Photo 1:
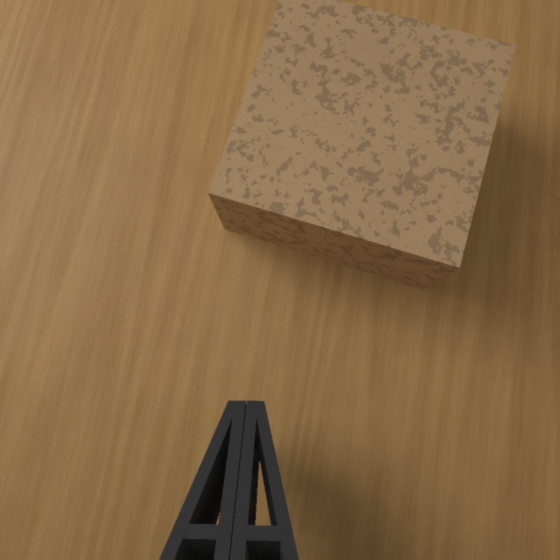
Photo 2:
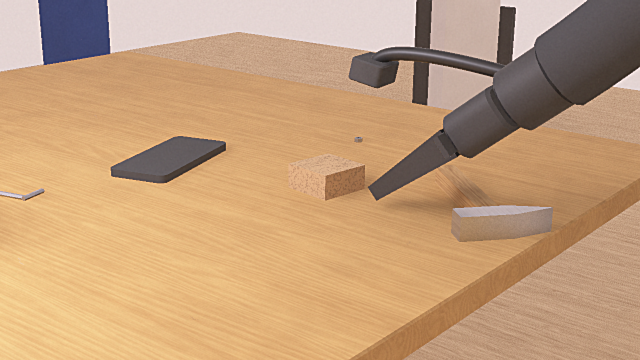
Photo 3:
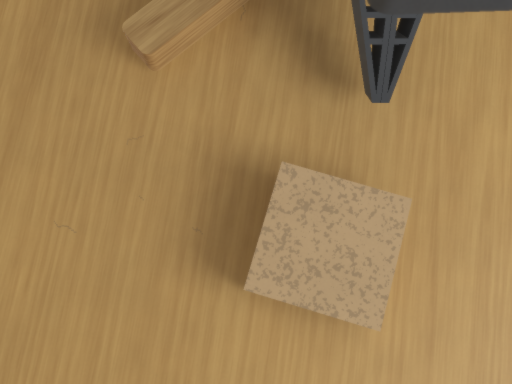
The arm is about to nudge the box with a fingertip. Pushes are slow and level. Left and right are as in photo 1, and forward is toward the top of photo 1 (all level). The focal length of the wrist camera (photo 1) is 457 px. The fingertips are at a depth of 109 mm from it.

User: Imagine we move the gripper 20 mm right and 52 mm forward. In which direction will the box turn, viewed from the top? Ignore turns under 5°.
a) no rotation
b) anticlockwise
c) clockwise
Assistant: a

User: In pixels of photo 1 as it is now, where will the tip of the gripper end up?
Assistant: (326, 213)

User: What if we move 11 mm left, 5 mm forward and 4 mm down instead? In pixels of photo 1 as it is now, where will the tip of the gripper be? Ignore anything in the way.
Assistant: (206, 401)

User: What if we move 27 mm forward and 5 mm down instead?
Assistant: (251, 313)

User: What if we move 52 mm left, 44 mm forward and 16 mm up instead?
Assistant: (13, 227)
